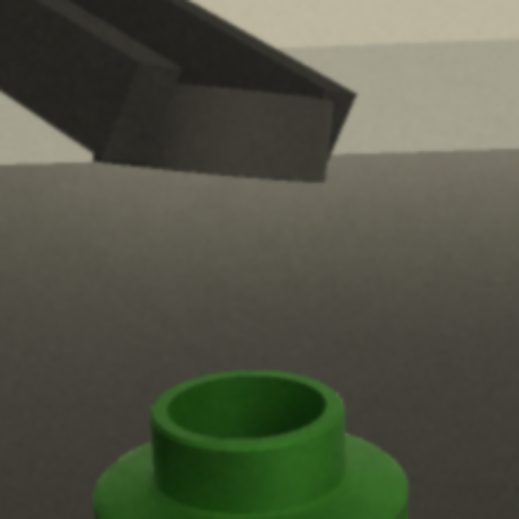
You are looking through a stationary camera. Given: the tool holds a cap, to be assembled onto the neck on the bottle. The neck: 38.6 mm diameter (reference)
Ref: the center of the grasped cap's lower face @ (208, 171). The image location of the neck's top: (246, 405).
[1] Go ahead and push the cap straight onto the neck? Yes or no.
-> No. Swing the cap's top 8° left and 14° towards the camera, pivoting on its bottom. Move the cap 5.2 mm right and 5.1 mm towards the camera. Then guide it straight on.
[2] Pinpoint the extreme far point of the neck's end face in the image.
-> (244, 370)
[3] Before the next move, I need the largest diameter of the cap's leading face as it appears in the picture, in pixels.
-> 233 px
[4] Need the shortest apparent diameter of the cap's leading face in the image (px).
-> 5 px
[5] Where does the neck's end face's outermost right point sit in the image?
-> (340, 401)
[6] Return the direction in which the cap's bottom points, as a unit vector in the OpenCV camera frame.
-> [-0.09, 0.99, 0.06]
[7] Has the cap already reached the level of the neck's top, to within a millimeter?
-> No
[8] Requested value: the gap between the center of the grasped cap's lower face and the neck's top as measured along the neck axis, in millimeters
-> 46.8 mm
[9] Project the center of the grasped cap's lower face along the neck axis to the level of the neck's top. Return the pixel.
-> (220, 397)
